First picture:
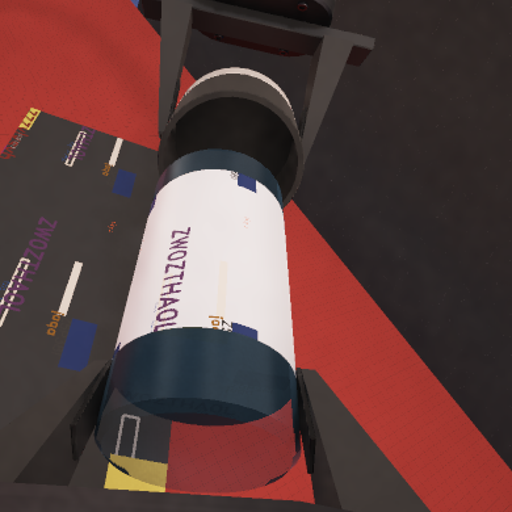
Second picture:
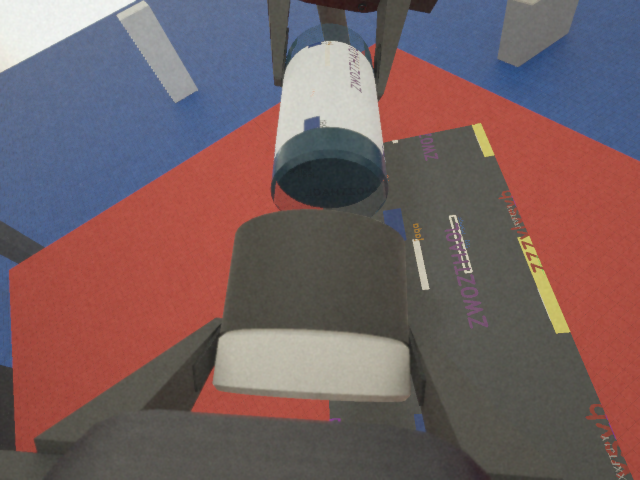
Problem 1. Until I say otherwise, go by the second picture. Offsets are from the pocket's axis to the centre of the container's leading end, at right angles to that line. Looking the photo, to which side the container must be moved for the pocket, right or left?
Left
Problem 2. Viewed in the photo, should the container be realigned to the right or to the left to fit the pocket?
Left
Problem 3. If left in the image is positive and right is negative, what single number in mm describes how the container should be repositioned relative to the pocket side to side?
+2.6 mm
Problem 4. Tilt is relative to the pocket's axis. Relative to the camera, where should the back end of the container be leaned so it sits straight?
Toward the camera
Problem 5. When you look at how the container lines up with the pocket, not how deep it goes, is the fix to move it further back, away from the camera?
No
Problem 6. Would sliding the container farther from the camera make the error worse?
Yes
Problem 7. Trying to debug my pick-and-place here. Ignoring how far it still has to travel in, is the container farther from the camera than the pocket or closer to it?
Farther
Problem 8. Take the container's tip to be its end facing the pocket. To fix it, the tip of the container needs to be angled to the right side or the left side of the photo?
It needs to be angled to the left side.
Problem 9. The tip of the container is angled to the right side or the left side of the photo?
It is angled to the right side.
